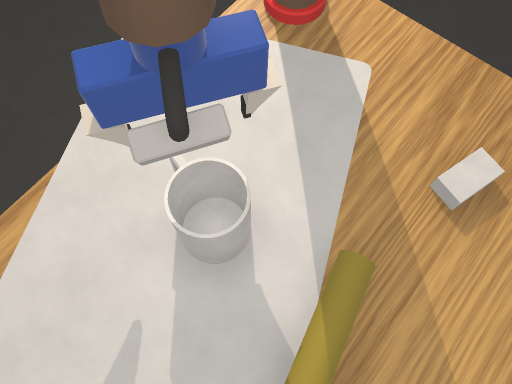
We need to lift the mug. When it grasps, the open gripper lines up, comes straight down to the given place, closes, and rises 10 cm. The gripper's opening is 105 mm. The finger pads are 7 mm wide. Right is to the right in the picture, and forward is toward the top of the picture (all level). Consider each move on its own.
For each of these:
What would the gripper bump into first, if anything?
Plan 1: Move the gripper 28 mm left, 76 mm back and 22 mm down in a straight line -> The mug
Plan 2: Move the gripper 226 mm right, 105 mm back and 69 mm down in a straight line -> The mug
